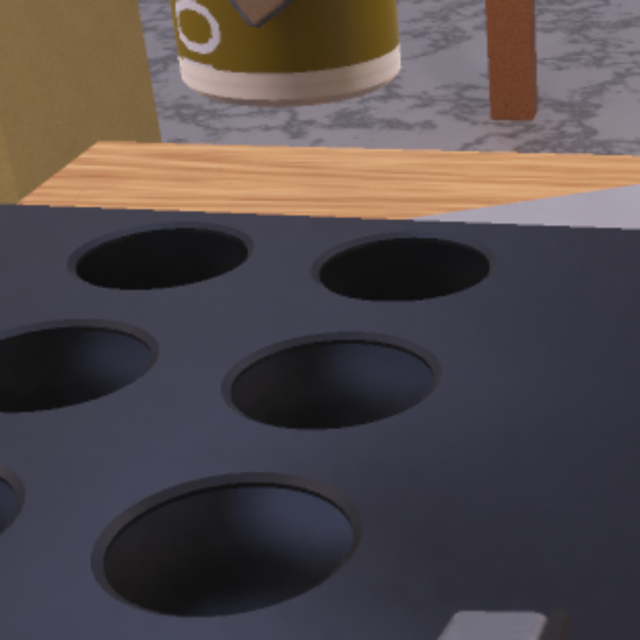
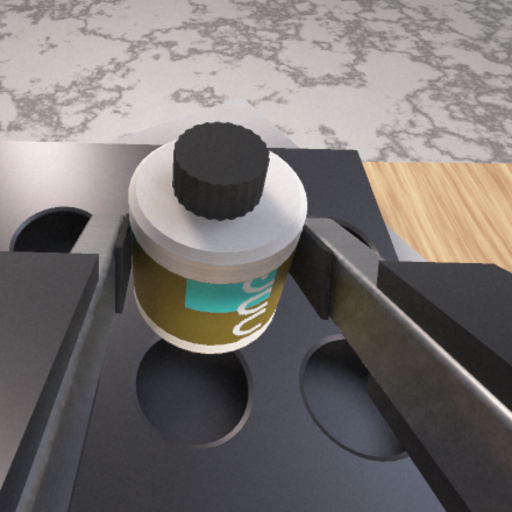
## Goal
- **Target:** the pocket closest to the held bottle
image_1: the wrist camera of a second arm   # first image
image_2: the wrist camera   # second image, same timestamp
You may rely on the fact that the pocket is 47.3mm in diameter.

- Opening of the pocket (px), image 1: (332, 377)
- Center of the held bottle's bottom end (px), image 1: (293, 79)
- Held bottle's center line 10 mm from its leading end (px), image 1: (288, 30)
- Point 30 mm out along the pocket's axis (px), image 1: (318, 257)
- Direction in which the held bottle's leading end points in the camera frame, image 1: [0.00, 0.85, 0.52]
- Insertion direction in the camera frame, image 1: [0.00, 0.85, 0.52]
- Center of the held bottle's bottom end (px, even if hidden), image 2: (204, 289)
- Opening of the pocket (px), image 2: (191, 382)
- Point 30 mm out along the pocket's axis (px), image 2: (195, 348)
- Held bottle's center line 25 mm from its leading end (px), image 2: (210, 241)
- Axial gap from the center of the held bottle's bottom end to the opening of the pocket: 69.5 mm
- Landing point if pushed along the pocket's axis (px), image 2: (192, 380)
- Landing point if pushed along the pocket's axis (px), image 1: (328, 376)

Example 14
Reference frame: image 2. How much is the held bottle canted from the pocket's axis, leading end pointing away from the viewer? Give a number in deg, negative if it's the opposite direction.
0

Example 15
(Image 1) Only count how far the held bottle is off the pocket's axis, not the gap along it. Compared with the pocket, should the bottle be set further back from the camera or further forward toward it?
Further forward

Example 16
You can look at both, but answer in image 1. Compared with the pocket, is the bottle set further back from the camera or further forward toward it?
Further back

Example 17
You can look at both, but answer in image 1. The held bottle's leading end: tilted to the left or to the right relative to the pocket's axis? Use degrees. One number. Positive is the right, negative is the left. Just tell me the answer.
0
